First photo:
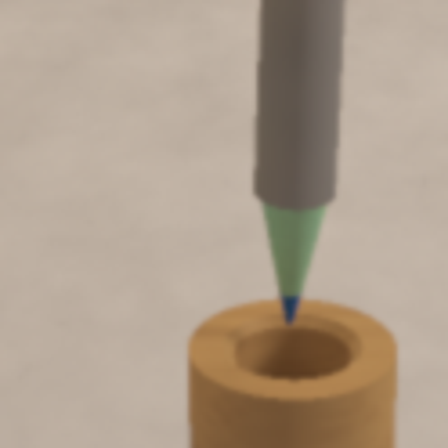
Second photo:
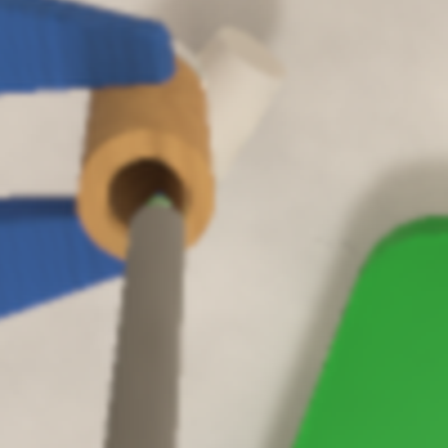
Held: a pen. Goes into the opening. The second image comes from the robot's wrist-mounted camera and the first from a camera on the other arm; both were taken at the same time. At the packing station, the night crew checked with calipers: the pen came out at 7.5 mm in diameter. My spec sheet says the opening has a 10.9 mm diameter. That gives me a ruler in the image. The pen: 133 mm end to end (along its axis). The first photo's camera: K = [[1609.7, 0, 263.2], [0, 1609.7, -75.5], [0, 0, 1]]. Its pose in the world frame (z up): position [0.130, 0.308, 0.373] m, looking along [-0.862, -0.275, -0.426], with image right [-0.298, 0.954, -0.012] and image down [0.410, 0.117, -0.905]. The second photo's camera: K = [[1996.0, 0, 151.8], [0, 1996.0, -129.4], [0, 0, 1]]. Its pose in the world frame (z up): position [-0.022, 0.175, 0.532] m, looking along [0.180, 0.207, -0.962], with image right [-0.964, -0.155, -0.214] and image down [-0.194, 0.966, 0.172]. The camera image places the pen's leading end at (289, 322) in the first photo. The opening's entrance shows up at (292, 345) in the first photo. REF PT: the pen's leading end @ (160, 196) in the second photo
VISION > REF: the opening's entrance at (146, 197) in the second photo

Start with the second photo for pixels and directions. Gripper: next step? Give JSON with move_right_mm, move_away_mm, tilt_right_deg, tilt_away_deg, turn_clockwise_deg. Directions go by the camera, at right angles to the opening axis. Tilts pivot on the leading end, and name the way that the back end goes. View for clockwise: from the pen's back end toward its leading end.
{"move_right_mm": -1.9, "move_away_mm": 0.6, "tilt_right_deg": 2, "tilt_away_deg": -2, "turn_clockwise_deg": 0}
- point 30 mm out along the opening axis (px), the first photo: (295, 27)
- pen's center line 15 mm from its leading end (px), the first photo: (295, 170)
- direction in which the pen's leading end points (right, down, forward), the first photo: [-0.03, 0.97, 0.26]
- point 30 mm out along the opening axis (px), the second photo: (145, 276)
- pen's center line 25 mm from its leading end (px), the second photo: (154, 267)
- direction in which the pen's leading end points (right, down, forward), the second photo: [0.03, -0.19, 0.98]
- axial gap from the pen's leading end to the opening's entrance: 1.3 mm
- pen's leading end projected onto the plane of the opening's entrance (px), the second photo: (160, 193)
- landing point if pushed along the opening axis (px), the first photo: (289, 335)
